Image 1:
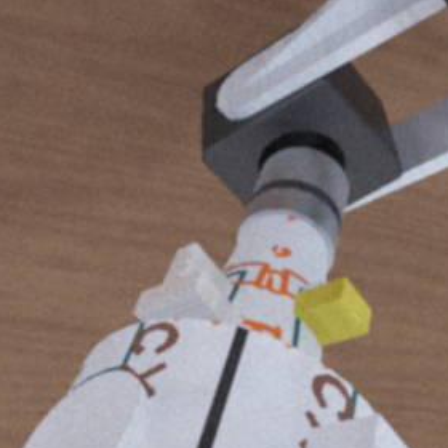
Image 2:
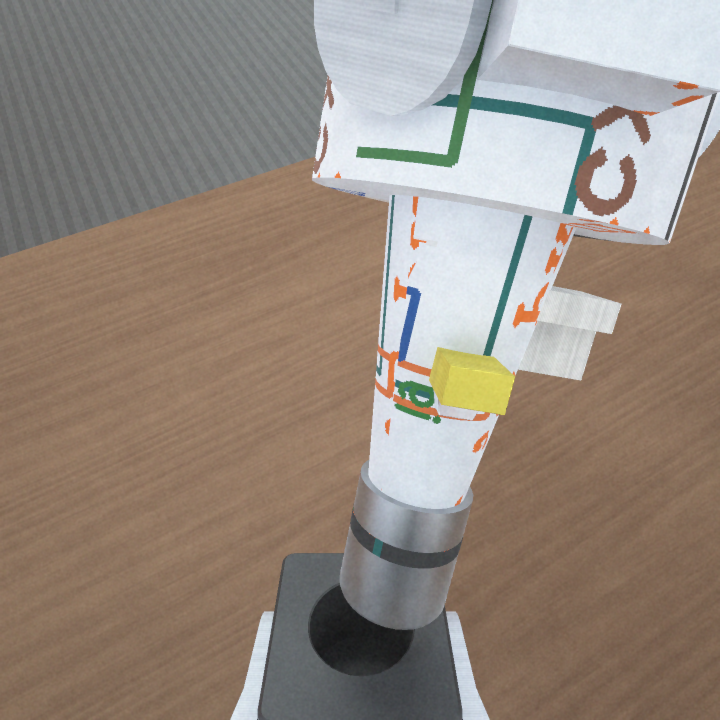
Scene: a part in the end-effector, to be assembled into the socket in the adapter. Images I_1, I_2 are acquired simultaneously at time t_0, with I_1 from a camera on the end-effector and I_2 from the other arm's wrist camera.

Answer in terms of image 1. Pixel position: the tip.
x=304, y=181

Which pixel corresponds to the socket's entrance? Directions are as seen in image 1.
x=301, y=166

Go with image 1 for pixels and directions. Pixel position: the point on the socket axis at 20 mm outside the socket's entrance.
x=310, y=227

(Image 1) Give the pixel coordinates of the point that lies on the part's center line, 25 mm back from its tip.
x=280, y=262

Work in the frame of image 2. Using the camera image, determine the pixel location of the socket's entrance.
x=361, y=622

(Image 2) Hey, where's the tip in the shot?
x=391, y=589

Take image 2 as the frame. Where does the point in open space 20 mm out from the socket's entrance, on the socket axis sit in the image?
x=361, y=544

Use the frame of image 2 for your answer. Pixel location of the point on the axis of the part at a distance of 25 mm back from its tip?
x=422, y=458

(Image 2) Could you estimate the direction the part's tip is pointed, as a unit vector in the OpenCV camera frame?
[-0.18, 0.95, 0.26]

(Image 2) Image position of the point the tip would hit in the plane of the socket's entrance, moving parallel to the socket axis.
x=389, y=637

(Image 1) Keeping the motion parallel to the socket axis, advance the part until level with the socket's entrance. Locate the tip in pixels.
x=299, y=145

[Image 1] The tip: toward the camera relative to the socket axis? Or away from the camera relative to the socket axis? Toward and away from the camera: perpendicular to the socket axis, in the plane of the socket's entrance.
Toward

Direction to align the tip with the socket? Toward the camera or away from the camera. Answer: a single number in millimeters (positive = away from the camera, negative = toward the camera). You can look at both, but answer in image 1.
5.8

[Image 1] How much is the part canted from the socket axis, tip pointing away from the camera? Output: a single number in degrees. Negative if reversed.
4.0

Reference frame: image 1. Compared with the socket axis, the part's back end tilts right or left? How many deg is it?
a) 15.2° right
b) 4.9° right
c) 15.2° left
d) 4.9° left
c

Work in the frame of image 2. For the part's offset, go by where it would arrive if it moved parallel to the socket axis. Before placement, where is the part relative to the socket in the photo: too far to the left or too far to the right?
It's too far to the right.
